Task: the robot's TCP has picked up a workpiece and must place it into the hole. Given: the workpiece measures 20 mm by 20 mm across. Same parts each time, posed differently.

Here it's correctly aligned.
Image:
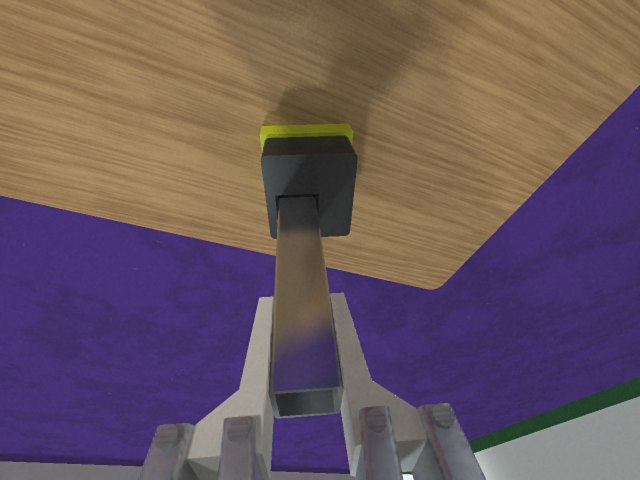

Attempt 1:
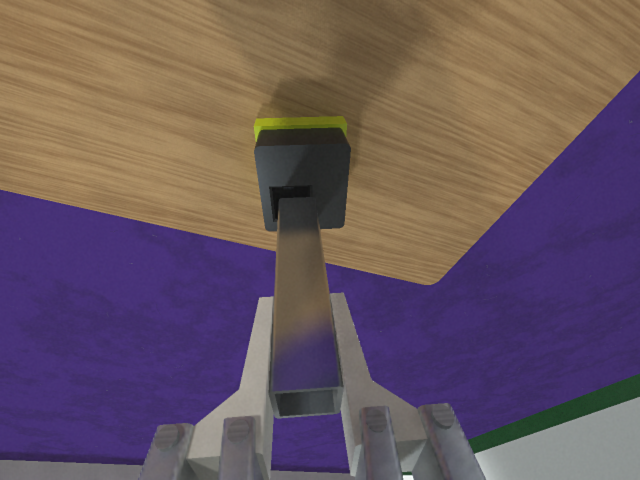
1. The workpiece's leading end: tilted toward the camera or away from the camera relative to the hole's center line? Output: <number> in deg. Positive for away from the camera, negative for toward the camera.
0
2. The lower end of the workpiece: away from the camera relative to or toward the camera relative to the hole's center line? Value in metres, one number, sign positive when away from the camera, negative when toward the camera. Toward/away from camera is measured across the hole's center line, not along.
0.004
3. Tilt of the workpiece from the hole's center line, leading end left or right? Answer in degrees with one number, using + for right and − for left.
0
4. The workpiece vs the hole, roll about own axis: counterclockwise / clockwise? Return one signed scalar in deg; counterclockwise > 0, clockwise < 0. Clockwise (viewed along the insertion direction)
0
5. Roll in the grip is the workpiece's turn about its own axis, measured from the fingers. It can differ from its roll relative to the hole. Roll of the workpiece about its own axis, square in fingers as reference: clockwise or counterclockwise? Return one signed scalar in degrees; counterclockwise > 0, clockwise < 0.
0
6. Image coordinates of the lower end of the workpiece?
(297, 213)
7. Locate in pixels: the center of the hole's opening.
(292, 204)
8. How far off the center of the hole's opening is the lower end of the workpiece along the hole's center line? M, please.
0.004 m

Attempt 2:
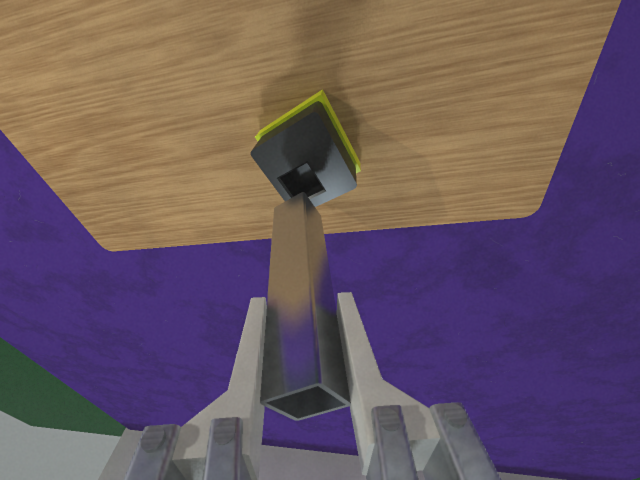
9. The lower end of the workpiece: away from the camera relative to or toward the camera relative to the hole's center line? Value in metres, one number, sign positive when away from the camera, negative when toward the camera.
0.002
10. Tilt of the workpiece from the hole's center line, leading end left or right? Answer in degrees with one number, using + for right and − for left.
-9
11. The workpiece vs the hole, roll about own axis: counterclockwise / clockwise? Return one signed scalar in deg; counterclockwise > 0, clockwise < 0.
-1
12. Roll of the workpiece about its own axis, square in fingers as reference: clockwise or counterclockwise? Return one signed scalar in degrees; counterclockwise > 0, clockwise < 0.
30
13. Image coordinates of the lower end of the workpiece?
(297, 212)
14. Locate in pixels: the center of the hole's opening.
(301, 184)
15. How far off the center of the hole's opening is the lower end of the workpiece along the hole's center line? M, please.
0.029 m

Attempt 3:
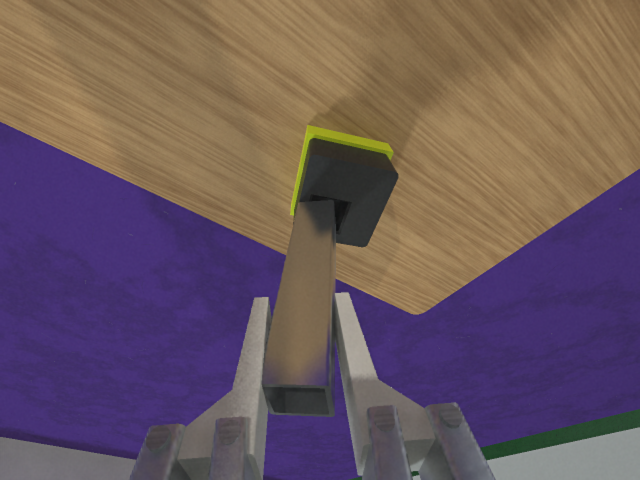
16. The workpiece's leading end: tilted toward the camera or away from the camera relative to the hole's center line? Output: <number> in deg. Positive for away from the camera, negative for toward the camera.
2
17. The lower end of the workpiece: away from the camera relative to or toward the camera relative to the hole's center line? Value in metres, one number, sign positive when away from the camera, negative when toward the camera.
-0.001
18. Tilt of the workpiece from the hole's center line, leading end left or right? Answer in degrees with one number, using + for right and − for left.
5
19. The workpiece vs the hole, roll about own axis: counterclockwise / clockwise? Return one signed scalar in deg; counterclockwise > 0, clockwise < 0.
19
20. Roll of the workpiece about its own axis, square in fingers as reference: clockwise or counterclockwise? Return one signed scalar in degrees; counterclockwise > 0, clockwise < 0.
6
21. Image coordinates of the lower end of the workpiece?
(317, 216)
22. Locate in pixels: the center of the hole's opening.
(326, 215)
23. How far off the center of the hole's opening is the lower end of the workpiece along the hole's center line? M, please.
0.002 m

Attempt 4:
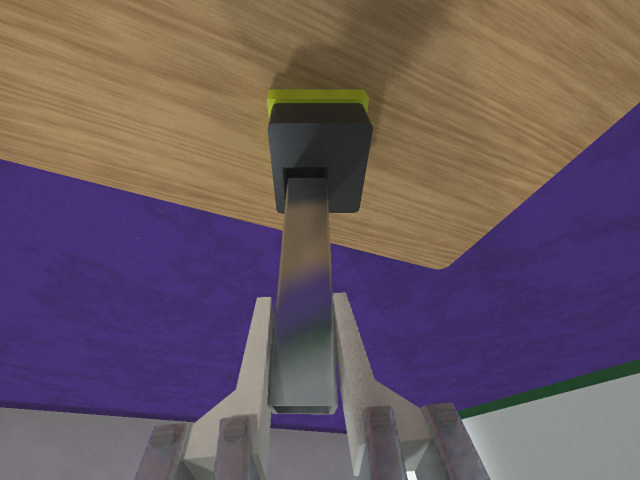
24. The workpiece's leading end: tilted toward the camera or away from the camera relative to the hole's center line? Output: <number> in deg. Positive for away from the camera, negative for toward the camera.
-6
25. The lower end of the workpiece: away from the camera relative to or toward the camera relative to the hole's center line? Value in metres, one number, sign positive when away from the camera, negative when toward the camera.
0.002
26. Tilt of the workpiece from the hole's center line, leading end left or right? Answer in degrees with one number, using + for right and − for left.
2
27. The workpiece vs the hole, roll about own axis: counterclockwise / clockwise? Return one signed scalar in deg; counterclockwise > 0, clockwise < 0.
1
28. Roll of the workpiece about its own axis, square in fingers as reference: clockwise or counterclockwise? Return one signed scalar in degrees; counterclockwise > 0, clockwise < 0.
0
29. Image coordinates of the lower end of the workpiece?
(307, 193)
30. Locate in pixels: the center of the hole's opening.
(305, 186)
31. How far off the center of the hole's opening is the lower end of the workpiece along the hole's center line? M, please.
0.004 m

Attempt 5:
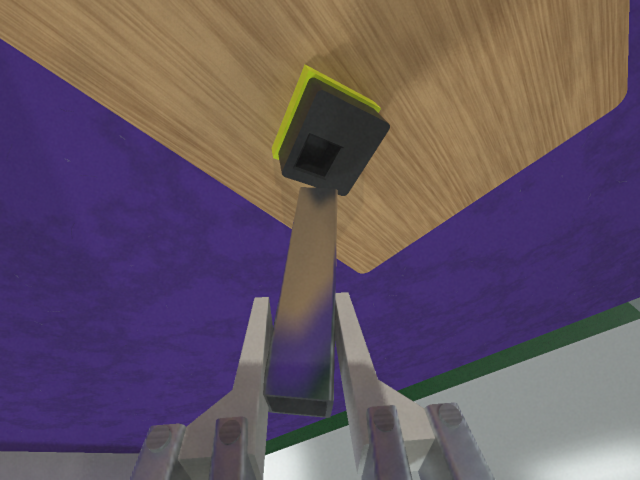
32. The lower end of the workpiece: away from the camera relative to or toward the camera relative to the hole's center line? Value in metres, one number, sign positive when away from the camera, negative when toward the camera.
0.009
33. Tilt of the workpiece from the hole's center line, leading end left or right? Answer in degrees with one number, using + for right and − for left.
14
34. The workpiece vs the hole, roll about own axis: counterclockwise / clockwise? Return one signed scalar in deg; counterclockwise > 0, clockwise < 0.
26
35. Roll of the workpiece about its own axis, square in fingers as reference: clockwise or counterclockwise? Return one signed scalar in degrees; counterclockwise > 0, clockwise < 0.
0
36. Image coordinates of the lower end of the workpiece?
(318, 203)
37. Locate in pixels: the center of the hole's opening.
(318, 158)
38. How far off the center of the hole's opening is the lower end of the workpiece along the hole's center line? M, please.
0.028 m

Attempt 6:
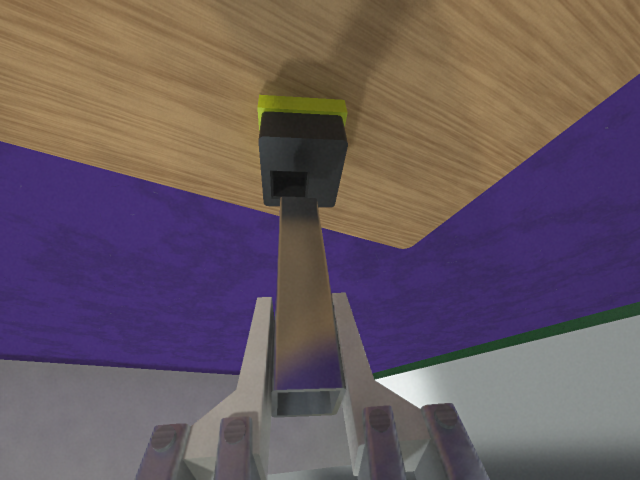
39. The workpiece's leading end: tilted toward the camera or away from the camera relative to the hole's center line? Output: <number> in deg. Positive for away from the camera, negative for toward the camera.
14
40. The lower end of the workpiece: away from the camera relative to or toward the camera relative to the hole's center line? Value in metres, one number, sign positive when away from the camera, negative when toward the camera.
-0.002
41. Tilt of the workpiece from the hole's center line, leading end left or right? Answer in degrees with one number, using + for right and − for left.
-1
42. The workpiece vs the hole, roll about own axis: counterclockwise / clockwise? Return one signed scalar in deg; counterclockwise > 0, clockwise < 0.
-1
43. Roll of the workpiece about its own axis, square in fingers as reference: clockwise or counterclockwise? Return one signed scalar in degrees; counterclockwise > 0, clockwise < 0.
-6
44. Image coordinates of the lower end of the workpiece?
(297, 212)
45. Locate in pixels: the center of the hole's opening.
(289, 186)
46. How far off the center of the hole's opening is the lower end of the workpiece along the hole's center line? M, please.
0.024 m

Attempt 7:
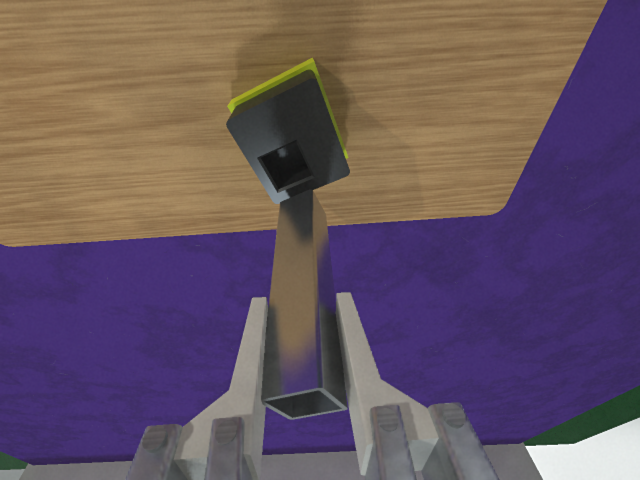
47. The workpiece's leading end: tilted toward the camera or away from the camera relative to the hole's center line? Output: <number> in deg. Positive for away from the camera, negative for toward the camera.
-2
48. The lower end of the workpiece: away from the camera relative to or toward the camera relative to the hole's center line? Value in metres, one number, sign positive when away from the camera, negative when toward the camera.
0.020
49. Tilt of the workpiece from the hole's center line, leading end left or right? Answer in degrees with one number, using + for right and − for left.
2
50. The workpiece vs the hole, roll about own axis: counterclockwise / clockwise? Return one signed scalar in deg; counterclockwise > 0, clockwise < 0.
2
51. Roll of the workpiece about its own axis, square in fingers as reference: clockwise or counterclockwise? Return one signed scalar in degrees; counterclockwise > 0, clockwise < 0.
25
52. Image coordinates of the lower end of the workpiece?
(303, 209)
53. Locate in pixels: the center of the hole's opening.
(286, 167)
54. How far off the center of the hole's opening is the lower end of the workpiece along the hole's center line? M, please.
0.011 m
